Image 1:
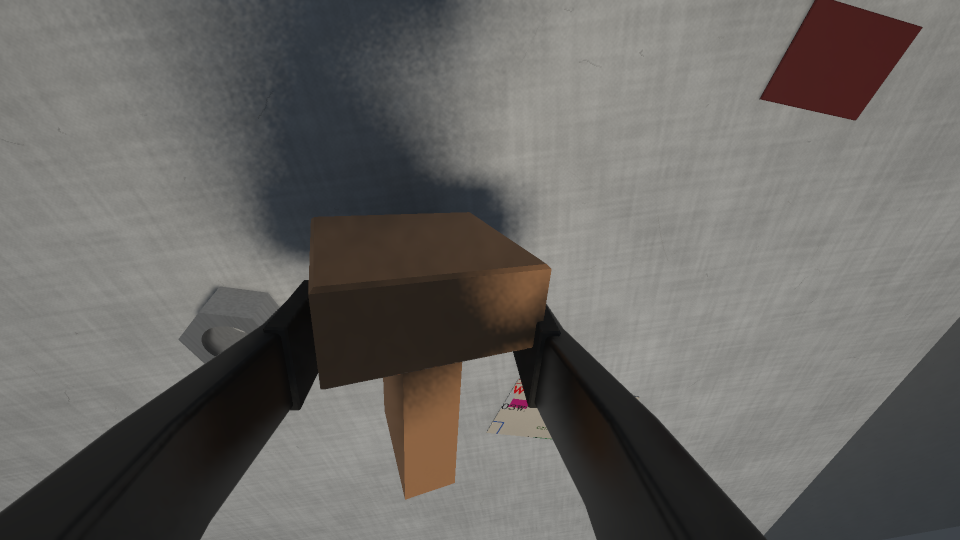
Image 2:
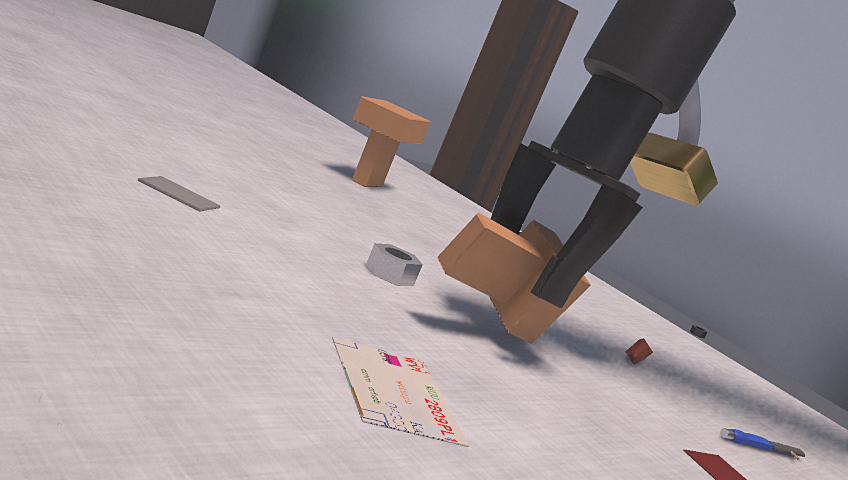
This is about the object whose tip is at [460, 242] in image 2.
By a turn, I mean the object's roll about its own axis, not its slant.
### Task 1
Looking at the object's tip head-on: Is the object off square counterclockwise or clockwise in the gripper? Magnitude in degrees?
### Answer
Clockwise, 17.8 deg
